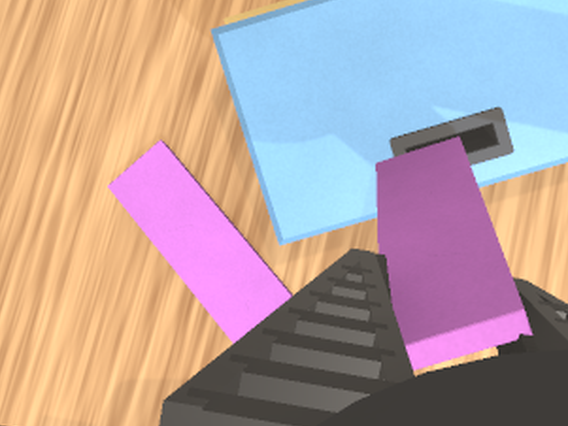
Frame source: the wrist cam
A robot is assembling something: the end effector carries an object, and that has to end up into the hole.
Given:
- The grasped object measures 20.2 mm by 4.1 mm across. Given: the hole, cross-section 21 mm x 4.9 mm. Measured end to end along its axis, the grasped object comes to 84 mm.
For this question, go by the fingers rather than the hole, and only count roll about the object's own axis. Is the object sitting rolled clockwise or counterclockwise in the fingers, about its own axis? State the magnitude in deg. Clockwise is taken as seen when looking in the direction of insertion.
30 degrees counterclockwise
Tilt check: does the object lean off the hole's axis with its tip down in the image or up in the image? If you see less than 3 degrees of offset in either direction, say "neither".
up
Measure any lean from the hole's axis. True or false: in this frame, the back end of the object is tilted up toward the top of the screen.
False
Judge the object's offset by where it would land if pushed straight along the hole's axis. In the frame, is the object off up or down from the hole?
down
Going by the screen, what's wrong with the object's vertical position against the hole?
It's low
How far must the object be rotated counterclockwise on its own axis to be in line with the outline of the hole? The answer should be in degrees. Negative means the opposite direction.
-2
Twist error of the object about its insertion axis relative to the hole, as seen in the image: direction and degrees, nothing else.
counterclockwise 2°
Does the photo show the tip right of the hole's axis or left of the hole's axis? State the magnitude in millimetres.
8 mm left
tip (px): [420, 157]
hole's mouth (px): [452, 146]
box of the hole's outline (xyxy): [405, 123, 498, 169]
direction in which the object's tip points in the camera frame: [0.01, -0.24, 0.97]
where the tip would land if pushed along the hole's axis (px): [419, 155]
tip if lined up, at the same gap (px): [453, 148]
